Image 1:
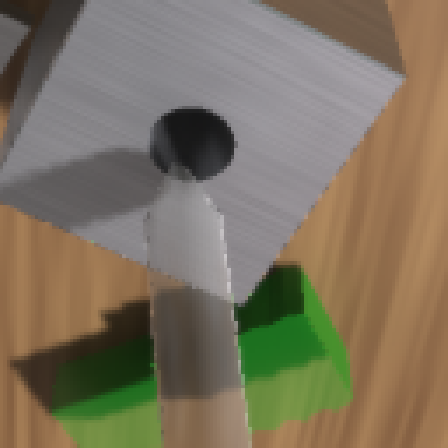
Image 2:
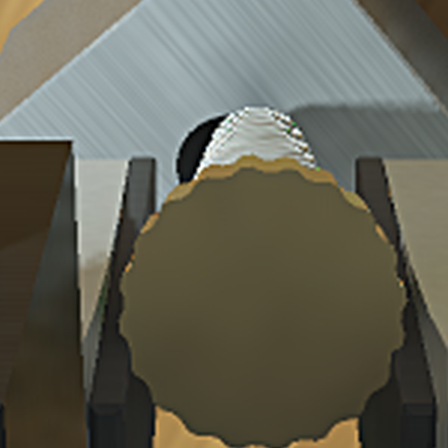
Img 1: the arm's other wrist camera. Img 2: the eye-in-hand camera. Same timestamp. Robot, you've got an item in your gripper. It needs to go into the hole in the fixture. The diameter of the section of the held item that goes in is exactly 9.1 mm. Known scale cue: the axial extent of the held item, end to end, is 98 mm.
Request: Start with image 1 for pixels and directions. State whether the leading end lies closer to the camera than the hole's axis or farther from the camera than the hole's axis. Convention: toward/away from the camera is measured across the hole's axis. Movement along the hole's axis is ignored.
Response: Farther

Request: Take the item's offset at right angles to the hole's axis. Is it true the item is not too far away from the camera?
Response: No

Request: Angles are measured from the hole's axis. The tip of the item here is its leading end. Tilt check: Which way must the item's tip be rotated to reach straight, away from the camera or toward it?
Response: The tip must be rotated 15° away from the camera.

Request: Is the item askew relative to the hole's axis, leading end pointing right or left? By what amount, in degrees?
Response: Left, 7°

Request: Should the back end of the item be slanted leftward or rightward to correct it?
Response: It should be slanted leftward.

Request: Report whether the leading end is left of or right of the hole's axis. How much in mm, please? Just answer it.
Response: Left, 1.5 mm

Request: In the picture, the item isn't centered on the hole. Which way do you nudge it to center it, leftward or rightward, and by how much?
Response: Rightward, 1.5 mm
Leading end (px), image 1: (177, 170)
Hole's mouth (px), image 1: (191, 145)
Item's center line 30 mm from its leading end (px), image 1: (200, 385)
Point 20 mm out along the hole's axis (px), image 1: (185, 247)
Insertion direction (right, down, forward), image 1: [-0.01, -0.56, 0.83]
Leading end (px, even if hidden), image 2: (257, 151)
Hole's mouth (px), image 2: (230, 167)
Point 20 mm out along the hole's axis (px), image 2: (229, 247)
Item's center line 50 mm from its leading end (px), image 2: (259, 198)
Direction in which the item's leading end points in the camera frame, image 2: [0.01, -0.17, 0.99]
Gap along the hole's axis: 1.1 mm
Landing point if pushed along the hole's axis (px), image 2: (257, 147)
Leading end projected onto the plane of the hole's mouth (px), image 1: (178, 164)
